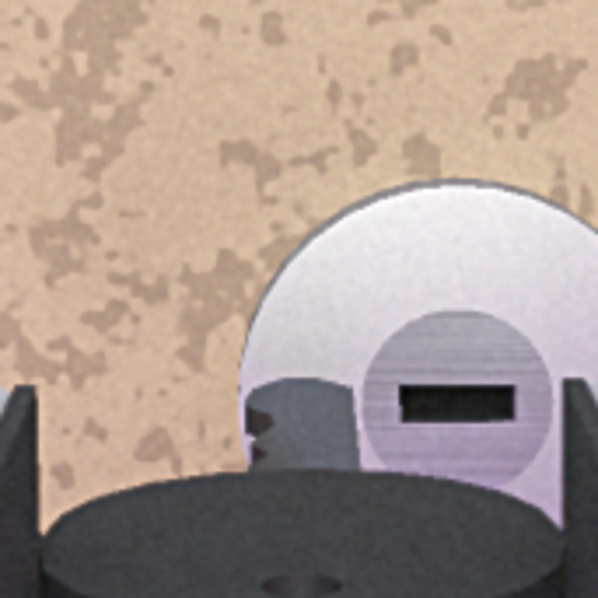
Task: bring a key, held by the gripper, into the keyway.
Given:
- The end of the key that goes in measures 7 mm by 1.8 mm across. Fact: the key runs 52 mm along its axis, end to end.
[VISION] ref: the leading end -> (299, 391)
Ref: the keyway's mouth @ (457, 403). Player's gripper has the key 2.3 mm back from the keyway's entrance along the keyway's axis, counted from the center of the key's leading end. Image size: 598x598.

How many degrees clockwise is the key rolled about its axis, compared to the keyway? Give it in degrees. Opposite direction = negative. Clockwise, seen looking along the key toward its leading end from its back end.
0
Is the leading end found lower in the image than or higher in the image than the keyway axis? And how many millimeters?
1 mm higher
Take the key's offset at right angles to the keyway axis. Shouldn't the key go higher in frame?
No
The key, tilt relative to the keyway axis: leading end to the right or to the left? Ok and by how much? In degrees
0°
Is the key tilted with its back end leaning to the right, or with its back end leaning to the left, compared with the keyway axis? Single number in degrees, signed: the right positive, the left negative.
0
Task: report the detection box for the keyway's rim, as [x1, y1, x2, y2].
[399, 383, 515, 423]
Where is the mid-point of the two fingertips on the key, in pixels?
(301, 568)
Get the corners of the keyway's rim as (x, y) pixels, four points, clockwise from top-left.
(399, 385), (515, 383), (515, 421), (399, 423)
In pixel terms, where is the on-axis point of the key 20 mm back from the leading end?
(300, 469)
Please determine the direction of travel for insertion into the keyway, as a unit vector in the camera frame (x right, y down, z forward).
[0.01, -0.13, 0.99]
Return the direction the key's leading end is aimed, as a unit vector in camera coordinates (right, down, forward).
[0.01, -0.13, 0.99]
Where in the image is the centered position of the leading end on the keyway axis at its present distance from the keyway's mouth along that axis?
(459, 411)
